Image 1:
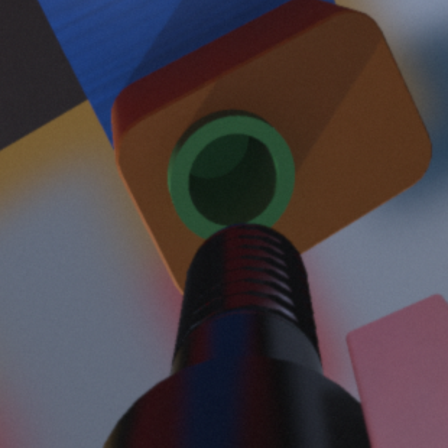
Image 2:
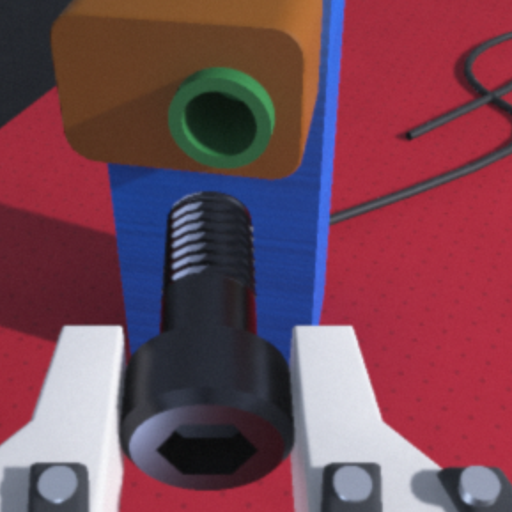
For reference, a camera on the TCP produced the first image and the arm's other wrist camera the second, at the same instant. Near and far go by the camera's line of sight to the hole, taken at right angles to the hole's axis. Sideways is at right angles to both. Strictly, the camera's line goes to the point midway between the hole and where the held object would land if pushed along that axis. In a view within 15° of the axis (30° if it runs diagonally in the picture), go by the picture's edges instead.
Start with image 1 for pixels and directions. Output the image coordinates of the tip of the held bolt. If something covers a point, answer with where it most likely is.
(247, 280)

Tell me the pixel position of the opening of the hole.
(234, 179)

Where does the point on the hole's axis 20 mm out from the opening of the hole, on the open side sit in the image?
(261, 226)

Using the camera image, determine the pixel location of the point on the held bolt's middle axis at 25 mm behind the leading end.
(246, 421)

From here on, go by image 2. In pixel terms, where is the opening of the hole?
(219, 124)

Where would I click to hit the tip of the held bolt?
(209, 221)

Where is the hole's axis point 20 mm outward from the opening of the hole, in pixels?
(197, 178)

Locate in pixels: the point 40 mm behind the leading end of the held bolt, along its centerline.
(207, 408)

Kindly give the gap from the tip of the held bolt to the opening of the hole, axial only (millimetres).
31.9 mm

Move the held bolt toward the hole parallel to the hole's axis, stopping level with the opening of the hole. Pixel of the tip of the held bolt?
(242, 129)

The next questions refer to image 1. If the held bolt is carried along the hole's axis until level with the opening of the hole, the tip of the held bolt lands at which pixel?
(207, 190)

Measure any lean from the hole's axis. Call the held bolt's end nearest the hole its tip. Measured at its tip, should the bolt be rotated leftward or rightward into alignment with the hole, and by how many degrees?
Leftward, 12°

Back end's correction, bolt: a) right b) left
a
